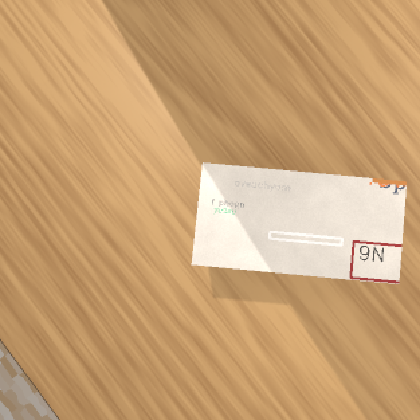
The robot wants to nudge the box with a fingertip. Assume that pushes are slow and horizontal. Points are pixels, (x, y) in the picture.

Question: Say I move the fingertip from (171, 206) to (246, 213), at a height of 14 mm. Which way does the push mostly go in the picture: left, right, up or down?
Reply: right

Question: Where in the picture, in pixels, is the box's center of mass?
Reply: (299, 221)

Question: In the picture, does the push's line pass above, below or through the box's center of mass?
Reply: Through it

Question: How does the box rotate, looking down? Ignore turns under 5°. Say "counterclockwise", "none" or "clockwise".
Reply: none
